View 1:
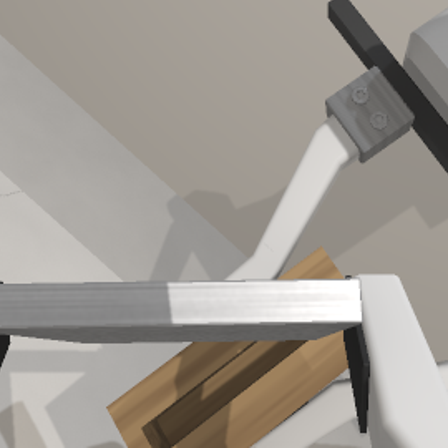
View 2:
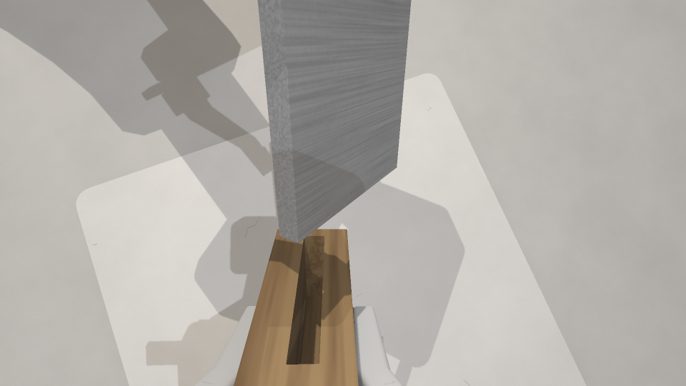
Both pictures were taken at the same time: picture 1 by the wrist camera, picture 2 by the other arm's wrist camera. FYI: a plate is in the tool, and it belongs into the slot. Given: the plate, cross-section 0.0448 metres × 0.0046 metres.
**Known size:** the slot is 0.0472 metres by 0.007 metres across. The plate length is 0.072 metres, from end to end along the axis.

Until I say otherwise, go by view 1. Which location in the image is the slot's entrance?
(239, 373)

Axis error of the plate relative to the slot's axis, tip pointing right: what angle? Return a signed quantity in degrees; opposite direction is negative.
0

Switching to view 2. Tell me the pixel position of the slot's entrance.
(309, 284)

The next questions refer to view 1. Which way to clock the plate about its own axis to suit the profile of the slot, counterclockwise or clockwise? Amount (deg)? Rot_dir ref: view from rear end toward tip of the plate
Counterclockwise, 34°

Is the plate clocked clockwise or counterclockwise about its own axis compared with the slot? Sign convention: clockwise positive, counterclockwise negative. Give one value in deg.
34

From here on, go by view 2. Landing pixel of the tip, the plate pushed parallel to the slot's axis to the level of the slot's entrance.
(348, 281)

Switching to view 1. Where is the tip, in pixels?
(201, 329)

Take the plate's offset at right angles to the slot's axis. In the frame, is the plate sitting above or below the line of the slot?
Above

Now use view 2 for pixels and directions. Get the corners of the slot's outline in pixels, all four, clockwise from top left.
(304, 236), (324, 235), (319, 363), (285, 364)

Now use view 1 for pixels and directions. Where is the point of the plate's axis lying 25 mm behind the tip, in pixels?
(192, 323)

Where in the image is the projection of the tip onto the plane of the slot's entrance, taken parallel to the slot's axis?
(209, 334)

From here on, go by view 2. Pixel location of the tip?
(350, 195)

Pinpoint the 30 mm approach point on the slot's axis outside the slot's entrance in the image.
(305, 185)

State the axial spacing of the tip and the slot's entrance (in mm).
26.9 mm

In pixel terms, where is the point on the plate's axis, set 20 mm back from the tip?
(351, 112)

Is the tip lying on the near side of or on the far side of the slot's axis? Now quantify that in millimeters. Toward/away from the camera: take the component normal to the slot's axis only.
Far side, 0.9 mm
